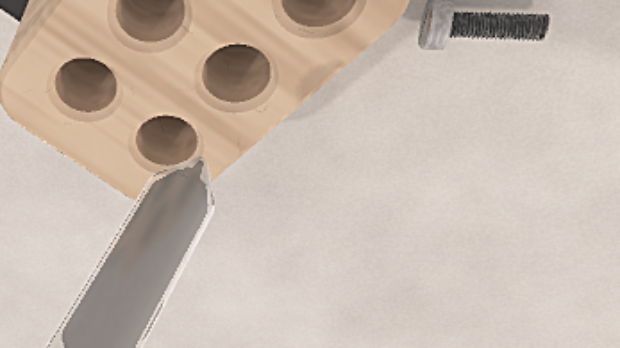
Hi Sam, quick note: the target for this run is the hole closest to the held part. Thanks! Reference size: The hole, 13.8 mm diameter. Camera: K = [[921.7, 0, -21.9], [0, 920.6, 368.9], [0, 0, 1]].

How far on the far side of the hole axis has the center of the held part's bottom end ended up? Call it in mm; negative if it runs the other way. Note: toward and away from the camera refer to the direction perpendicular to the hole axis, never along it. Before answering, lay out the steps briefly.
Tip at [199, 163], hole at [235, 78]
Gap along the axis ≈ 30.4 mm
Pushed straight in, it lands at [215, 69]
Its miss has a component of 7.3 px to the near side
Scale that way ≈ 4.28 px/mm
Offset = 7.3 / 4.28 = 1.7 mm
=> -1.7
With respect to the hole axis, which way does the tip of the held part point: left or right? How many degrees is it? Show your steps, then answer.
Tip at [199, 163]
30 mm back along its center line: [142, 263]
If it were straight, that would be at [179, 278]
The difference has a component of 39.1 px left
At about 6.08 px/mm, that's 39.1 / 6.08 = 6.4 mm
Its tail end leans asin(6.4 / 30) = 12° that way, so its tip points right
=> 12° right
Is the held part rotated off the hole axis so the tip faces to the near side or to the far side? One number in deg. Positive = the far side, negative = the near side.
+3
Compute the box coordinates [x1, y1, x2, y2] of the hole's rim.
[201, 48, 270, 106]
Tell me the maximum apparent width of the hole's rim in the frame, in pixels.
69
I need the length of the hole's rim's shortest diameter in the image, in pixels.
58
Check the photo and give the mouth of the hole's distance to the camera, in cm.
20.6 cm
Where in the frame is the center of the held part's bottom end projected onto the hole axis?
[221, 173]
